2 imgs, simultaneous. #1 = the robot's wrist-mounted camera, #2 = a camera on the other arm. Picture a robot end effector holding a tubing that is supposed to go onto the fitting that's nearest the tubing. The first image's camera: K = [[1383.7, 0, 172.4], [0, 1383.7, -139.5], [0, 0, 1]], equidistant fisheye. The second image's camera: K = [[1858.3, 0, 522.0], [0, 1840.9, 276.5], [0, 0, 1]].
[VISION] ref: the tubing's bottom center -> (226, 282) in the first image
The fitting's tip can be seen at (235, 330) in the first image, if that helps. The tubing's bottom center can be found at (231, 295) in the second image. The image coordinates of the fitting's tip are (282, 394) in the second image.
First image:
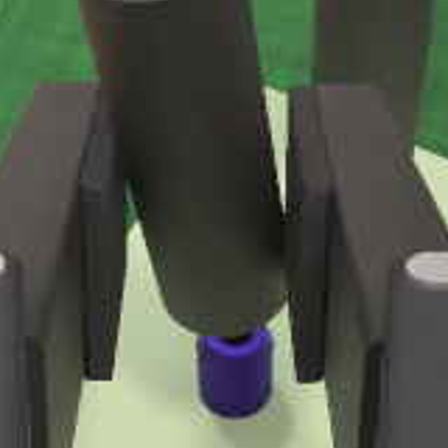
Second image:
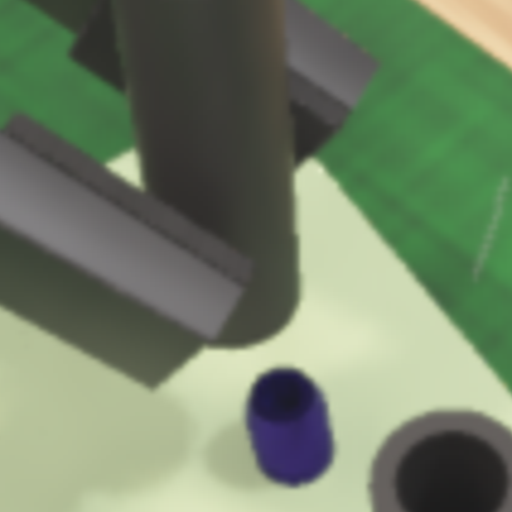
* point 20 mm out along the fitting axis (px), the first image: (234, 227)
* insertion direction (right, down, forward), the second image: [0.00, 0.52, 0.85]
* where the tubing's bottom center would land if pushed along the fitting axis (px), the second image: (251, 373)
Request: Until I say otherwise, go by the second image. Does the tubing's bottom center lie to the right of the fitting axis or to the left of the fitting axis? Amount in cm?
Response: left, 0.26 cm
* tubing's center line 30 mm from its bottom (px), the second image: (208, 85)
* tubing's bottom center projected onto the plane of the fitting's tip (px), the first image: (227, 361)
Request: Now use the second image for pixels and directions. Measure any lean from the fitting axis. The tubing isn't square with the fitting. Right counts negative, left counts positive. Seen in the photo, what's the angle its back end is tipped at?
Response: -4.6°
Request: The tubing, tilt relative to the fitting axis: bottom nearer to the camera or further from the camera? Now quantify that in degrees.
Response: nearer, 4.7°
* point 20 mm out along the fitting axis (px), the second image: (259, 296)
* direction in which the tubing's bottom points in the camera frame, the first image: [0.15, 0.77, 0.62]
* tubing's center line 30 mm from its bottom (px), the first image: (183, 88)
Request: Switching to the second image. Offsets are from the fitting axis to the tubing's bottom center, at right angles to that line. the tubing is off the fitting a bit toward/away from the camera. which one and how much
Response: away, 3.3 mm
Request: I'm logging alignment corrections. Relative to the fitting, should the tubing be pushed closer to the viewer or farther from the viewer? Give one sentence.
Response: It should be pushed closer to the viewer.
